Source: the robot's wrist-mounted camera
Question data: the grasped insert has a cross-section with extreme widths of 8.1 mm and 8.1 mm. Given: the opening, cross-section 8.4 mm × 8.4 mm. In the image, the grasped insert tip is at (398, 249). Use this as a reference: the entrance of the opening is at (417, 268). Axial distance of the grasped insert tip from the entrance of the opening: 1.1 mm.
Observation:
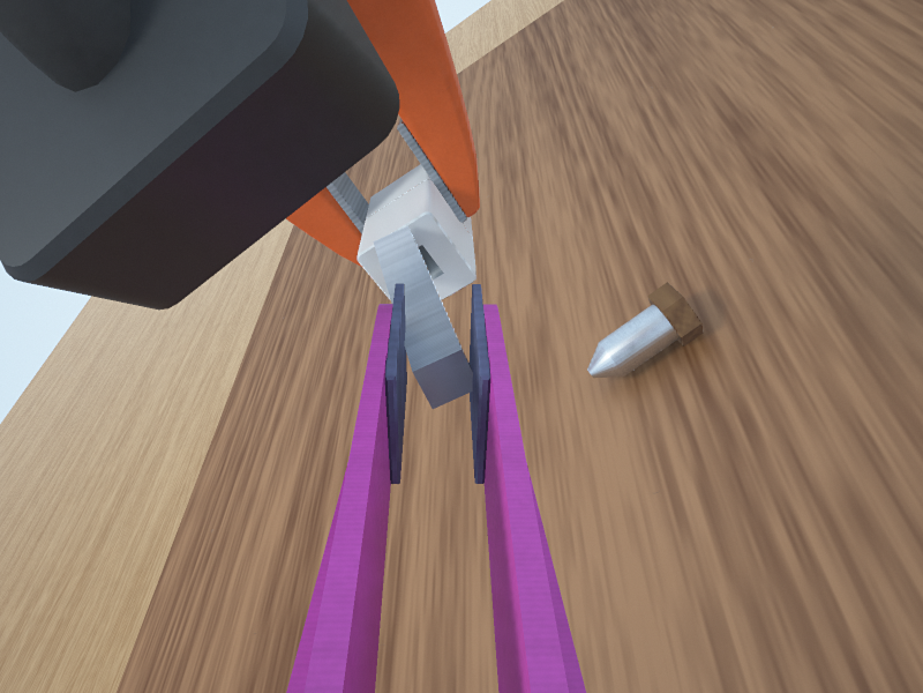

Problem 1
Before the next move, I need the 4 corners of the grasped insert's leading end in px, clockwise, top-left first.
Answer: (373, 241), (408, 225), (422, 257), (388, 272)
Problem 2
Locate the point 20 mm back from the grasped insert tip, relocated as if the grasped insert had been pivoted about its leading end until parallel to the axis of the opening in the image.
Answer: (392, 296)
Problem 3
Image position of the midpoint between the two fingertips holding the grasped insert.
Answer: (438, 334)
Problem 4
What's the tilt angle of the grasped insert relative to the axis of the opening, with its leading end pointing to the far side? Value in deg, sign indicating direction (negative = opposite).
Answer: +3
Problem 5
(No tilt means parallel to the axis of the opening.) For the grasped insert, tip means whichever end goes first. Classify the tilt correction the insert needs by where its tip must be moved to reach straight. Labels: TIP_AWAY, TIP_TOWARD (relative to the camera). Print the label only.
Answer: TIP_TOWARD
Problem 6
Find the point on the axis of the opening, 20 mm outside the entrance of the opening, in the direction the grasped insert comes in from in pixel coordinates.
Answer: (414, 316)
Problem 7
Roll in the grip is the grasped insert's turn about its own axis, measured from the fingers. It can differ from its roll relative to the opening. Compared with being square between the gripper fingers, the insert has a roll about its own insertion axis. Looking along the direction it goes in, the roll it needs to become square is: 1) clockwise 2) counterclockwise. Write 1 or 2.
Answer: 1
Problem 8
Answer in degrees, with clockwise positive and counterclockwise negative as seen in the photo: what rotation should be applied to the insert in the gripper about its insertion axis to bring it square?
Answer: +22°
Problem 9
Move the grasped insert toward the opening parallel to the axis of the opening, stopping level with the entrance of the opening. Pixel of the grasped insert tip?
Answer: (398, 247)
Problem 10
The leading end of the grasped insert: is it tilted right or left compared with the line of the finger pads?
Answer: left
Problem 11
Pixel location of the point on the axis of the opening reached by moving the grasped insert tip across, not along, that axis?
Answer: (417, 271)
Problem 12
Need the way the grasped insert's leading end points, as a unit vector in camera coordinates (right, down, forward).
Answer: [-0.23, -0.52, 0.82]
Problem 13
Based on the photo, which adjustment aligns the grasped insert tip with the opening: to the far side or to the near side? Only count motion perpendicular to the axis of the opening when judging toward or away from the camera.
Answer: far side
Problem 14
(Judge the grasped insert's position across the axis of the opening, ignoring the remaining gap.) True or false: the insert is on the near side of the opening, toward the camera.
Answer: True
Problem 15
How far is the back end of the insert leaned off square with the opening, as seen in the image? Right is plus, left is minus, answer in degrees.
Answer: 11°
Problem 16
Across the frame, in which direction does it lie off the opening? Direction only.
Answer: left
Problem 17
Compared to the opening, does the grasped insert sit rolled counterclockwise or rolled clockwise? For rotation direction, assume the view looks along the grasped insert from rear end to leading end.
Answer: clockwise
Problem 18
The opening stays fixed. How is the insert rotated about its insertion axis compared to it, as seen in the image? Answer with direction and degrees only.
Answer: clockwise 12 degrees
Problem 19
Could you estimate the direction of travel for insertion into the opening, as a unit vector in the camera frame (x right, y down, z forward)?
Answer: [-0.03, -0.56, 0.82]
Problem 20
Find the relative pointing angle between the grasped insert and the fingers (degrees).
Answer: 12
